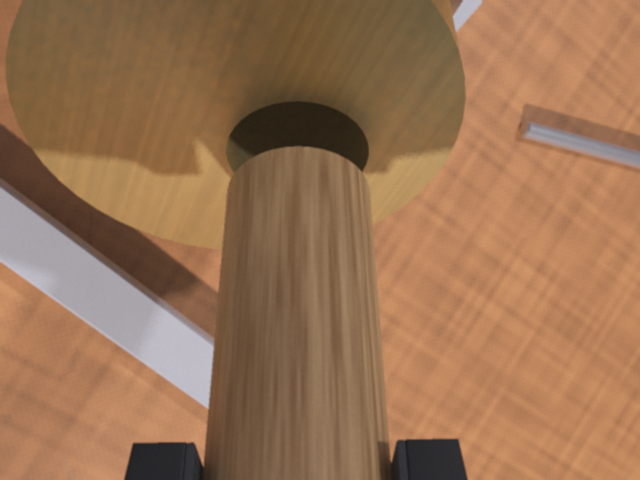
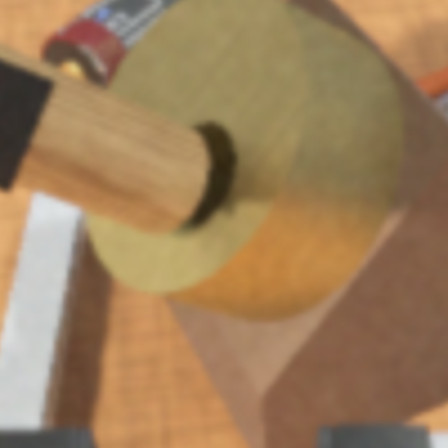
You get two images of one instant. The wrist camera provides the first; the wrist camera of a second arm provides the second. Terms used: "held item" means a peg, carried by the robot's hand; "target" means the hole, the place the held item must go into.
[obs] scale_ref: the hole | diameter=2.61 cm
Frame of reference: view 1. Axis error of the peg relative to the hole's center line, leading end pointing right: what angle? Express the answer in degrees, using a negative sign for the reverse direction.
0
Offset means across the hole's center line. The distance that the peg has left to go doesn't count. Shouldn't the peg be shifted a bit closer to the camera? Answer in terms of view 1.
Yes
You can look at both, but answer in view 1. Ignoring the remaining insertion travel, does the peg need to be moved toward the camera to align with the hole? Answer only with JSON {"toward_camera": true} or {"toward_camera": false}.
{"toward_camera": true}
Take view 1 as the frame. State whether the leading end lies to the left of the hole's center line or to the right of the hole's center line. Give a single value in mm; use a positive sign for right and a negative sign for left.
0.2
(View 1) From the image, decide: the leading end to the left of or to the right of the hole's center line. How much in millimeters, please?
0.2 mm right
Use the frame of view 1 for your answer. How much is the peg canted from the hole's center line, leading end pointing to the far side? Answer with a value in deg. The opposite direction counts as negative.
2
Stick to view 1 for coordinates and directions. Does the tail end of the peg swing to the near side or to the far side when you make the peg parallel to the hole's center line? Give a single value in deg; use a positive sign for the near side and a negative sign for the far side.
-2
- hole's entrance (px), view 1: [297, 154]
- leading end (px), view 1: [298, 197]
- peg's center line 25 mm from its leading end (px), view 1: [298, 315]
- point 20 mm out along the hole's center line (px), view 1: [297, 242]
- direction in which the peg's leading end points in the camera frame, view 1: [-0.01, -0.79, 0.62]
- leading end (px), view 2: [168, 180]
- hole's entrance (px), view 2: [197, 175]
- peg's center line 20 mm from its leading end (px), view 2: [100, 153]
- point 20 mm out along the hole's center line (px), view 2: [131, 149]
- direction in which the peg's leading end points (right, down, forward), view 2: [0.70, 0.35, 0.63]
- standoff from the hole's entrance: 7.3 mm
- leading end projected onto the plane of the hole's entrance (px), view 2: [191, 189]
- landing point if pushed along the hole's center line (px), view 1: [298, 167]
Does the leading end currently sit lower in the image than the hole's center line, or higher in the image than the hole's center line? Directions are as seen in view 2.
lower
